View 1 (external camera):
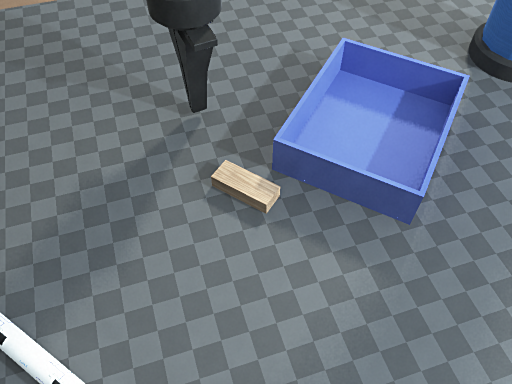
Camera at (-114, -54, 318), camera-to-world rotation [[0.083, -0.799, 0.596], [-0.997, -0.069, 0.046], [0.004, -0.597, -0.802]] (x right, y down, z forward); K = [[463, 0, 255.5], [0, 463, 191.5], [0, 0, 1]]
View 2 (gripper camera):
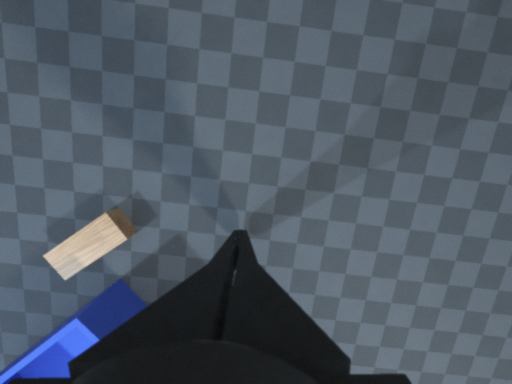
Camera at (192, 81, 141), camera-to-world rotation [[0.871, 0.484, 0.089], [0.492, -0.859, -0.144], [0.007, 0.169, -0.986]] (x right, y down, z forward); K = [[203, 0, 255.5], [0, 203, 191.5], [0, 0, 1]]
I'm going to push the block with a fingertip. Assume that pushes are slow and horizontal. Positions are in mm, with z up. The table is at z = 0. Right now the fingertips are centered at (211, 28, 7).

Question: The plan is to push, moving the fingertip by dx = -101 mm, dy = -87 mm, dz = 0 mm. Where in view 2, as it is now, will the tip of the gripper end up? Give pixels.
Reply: (58, 273)

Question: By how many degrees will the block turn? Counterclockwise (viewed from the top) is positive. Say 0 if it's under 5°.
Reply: -16

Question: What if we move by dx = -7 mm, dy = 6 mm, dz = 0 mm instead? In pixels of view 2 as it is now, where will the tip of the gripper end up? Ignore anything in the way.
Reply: (236, 226)

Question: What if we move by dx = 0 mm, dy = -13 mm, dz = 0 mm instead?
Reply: (231, 254)
